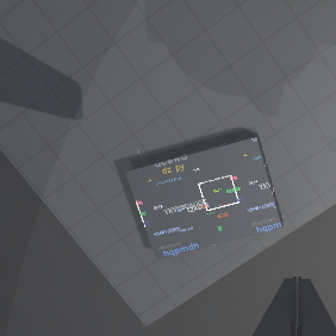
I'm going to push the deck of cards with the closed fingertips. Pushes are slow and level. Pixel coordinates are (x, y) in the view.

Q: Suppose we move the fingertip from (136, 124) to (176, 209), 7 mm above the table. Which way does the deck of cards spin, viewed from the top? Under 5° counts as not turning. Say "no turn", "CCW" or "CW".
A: CCW
